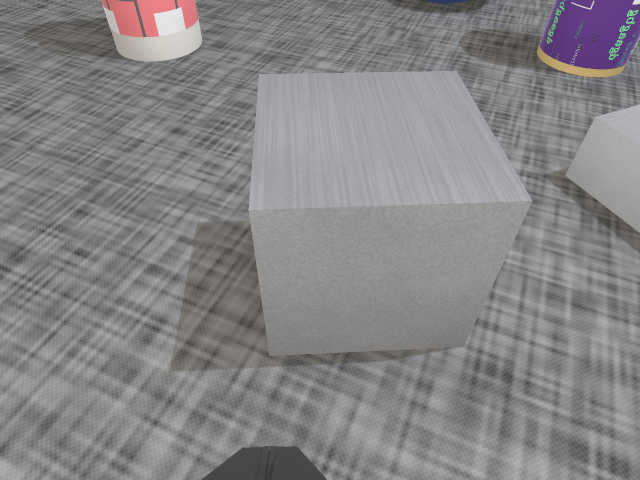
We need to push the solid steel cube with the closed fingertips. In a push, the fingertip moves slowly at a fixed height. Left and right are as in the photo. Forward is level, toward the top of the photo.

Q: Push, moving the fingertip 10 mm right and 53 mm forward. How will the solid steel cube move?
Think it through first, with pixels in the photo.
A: The push goes from (270, 453) to (312, 283).
In the photo, it goes mostly up.
The center of mass is at (363, 213). Projected to the push's height, it's at (358, 255).
The push's line passes left of the center of mass.
Pushing up, left of the center of mass, turns it clockwise.
Answer: It slides, and turns clockwise by about 10° (seen from above).

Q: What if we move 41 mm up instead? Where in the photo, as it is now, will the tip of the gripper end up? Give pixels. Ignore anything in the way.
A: (254, 375)
